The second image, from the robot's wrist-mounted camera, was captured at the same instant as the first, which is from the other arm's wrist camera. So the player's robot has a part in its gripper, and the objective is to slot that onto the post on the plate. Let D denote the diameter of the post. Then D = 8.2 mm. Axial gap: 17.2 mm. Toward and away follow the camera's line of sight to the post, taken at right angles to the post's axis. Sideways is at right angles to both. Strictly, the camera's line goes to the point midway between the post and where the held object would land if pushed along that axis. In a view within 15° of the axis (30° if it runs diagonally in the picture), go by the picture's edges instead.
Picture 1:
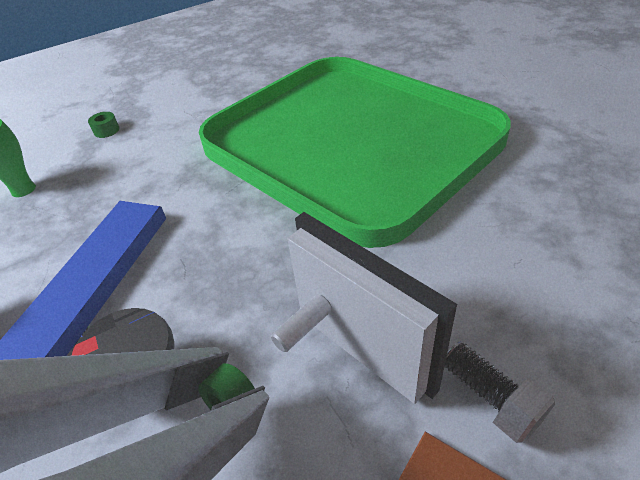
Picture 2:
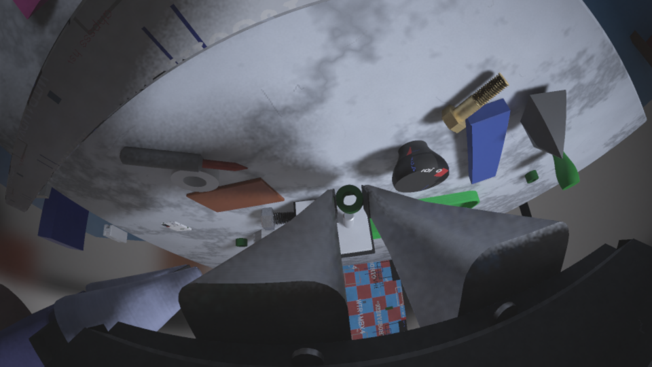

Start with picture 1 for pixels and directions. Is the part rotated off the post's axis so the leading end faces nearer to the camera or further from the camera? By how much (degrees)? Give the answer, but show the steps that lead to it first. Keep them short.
If it were straight, the part would be seen about 80° from end-on
It's seen about 69° from end-on
Its rear end leans 80 - 69 = 11° nearer to the camera, so its leading end points further from the camera
Final answer: further, 11°

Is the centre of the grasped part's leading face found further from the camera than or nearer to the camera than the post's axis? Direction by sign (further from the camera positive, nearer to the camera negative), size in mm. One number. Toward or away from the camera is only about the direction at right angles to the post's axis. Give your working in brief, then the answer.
Picture 1: leading end at x=239, y=383, post at x=277, y=344
Picture 2: leading end at x=350, y=200, post at x=348, y=215
Let g be the gap along the axis, d the offset away from picture 1's camera, and s the offset downward in picture 1
s ≈ 1.1 mm
In picture 1 it looks 17.9 mm out along the axis: 0.96 g + 0.28 d = 17.9
In picture 2 it looks 9.4 mm out along the axis: 0.28 g + 0.91 d + 0.31 s = 9.4
Solving: g = 17.3 mm, d = 4.6 mm
Final answer: 4.6
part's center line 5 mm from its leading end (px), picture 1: x=228, y=393
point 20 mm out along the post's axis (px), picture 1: x=232, y=384
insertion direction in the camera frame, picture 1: [0.69, -0.55, 0.47]
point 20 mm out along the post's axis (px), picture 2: x=349, y=206
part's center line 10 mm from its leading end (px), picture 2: x=349, y=198
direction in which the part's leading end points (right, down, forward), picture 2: [0.17, 0.25, 0.95]
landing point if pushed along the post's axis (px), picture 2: x=349, y=209
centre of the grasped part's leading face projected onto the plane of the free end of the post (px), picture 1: x=277, y=349

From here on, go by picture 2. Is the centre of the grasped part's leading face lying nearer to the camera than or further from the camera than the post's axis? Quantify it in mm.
further, 4.8 mm
